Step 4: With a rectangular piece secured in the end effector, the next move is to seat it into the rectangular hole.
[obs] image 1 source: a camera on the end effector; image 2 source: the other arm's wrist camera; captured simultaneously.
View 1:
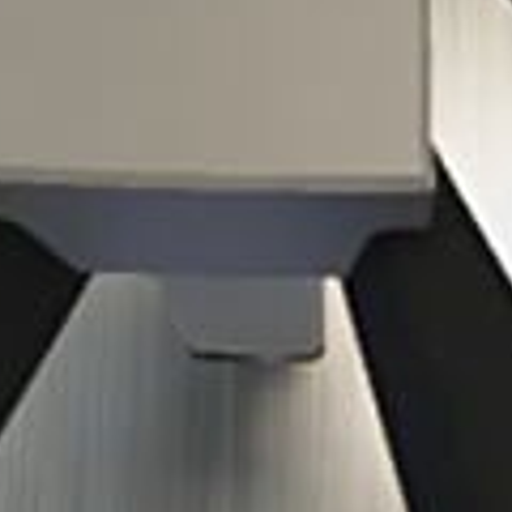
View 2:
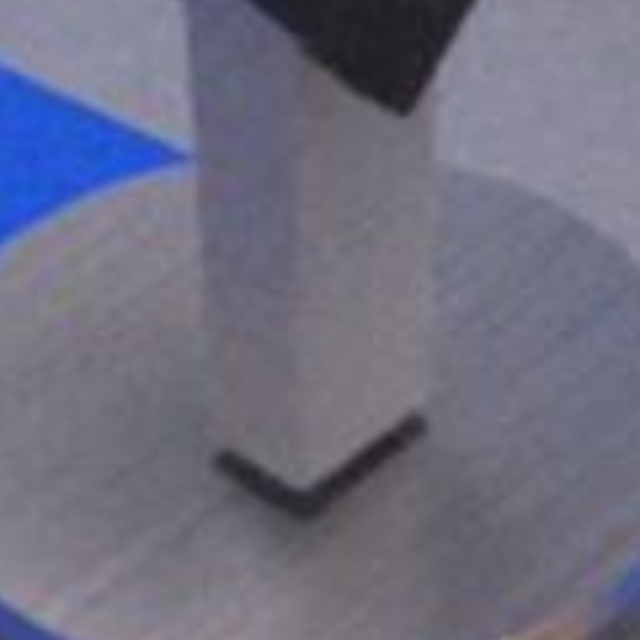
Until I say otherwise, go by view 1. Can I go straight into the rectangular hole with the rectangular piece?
Yes. It's lined up and straight, so guide it straight in.
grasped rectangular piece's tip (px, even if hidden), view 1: (257, 261)
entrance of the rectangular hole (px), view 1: (258, 267)
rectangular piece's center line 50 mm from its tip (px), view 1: (237, 176)
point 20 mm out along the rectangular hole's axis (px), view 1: (251, 238)
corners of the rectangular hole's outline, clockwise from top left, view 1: (194, 174), (327, 176), (326, 362), (187, 359)
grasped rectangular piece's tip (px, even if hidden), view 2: (320, 419)
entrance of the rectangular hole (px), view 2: (320, 443)
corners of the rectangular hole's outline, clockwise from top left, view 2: (205, 462), (337, 367), (435, 424), (302, 525)
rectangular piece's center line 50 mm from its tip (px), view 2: (315, 127)
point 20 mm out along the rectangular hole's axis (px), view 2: (318, 336)
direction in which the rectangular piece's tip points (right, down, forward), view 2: [0.06, 0.69, 0.72]
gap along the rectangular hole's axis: 4.6 mm
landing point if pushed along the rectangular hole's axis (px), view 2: (321, 443)
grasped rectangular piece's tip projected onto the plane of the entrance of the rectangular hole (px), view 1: (259, 267)
